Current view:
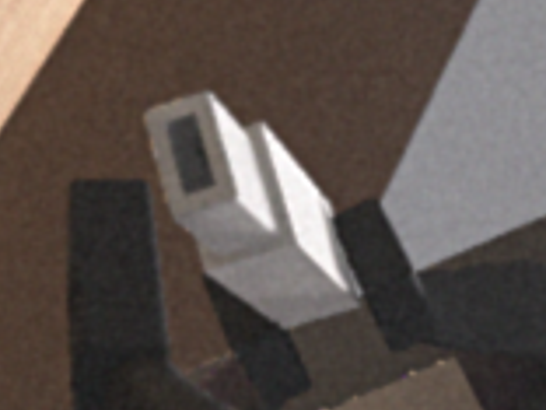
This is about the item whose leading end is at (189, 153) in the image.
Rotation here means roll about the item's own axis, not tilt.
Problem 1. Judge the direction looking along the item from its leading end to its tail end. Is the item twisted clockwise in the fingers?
Yes
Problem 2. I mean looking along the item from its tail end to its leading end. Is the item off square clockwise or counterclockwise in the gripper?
Counterclockwise
